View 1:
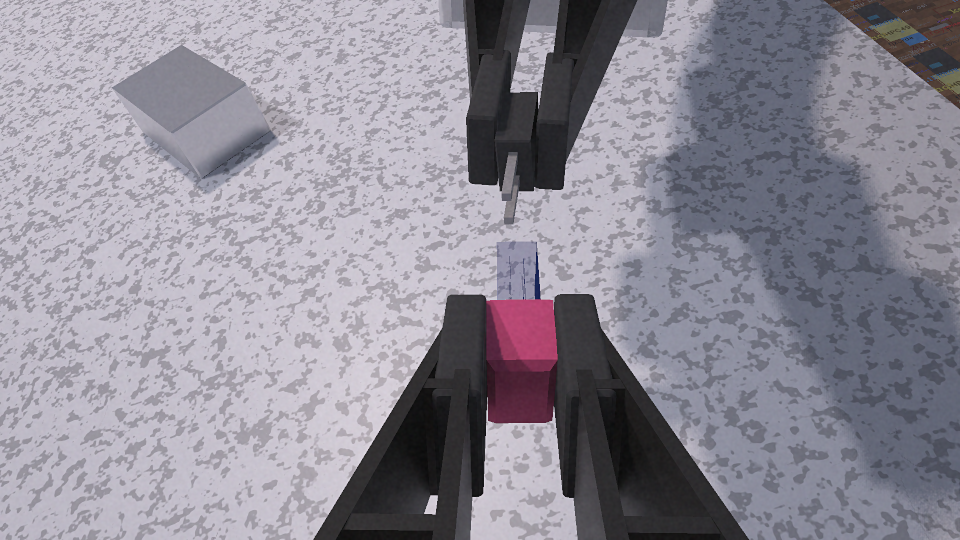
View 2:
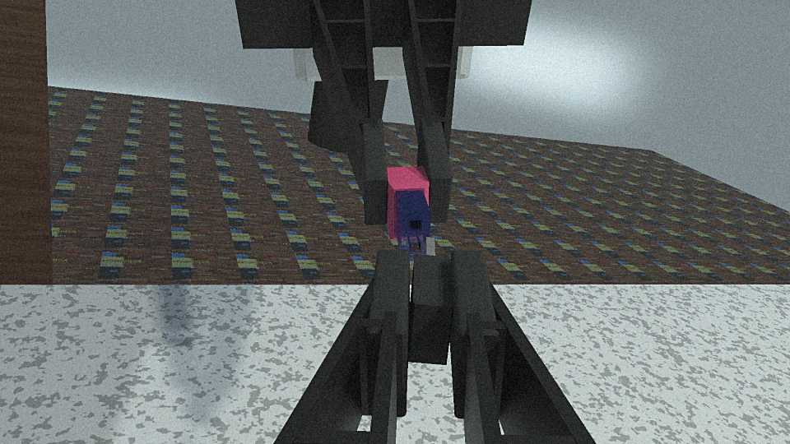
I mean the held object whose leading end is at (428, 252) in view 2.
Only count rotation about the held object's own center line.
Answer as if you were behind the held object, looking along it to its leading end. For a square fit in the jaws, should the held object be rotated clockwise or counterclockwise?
Counterclockwise

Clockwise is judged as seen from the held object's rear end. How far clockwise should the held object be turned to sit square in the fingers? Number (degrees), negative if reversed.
-4

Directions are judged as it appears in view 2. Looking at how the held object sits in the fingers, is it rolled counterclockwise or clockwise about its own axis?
Clockwise
